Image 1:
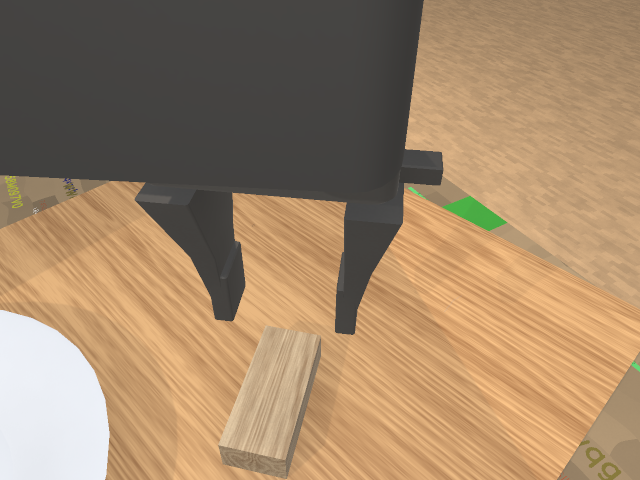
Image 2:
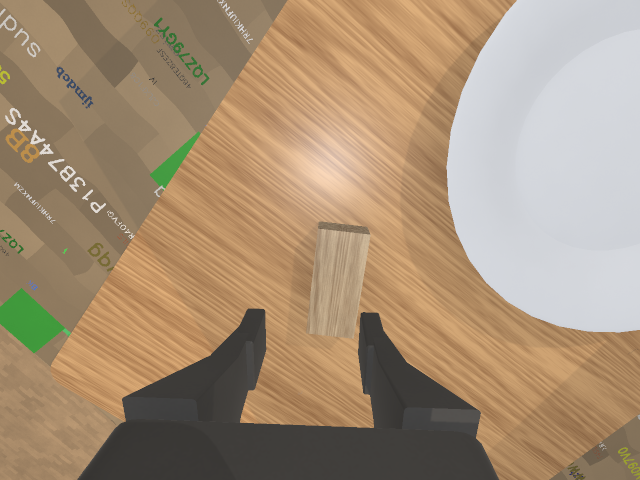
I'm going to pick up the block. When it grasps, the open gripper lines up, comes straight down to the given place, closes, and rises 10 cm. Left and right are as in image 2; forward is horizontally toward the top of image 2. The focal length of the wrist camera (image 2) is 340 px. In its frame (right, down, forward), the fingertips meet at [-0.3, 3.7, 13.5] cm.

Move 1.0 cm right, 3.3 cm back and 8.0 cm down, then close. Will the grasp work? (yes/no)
yes

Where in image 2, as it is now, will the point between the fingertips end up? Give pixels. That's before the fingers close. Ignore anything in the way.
[334, 309]

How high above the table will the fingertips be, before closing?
1.0 cm

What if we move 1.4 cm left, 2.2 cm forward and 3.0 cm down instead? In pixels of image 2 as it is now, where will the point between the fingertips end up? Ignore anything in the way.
[284, 254]

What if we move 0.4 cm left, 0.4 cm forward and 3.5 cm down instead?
[306, 286]
